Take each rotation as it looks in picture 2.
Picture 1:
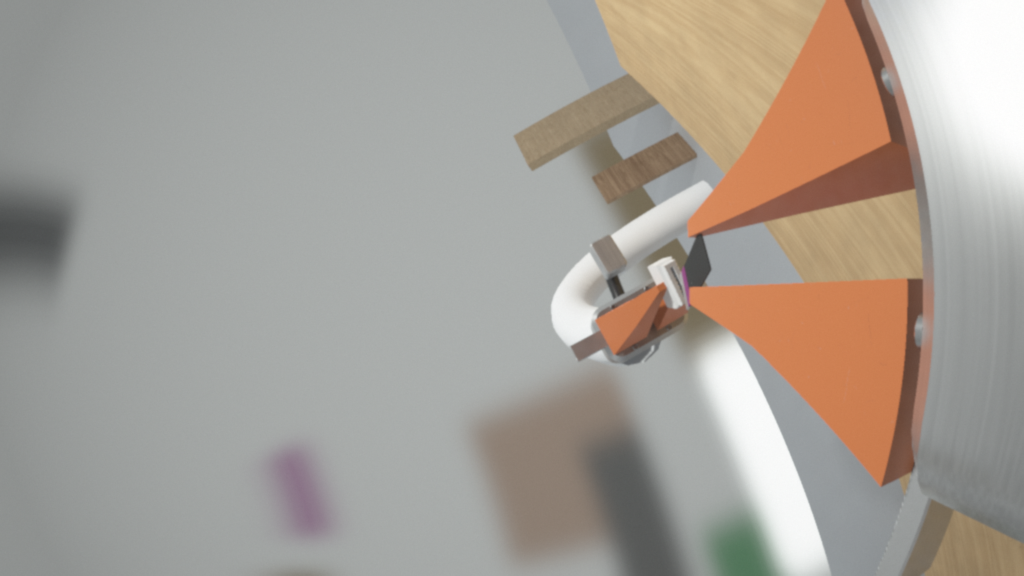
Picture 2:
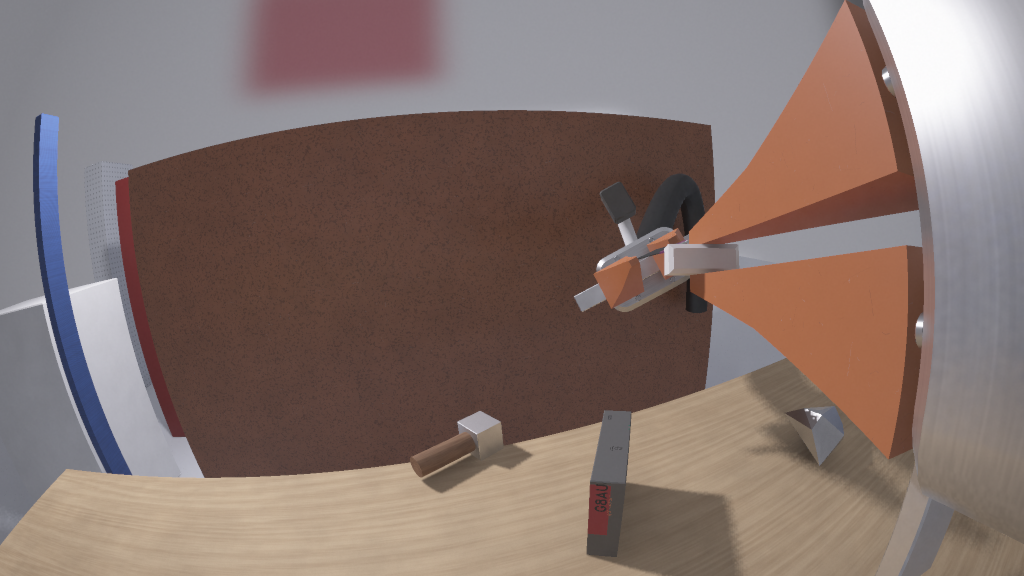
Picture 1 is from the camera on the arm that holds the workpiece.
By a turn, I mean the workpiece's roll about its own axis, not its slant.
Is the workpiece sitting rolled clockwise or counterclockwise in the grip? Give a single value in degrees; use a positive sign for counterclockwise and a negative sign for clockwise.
-6
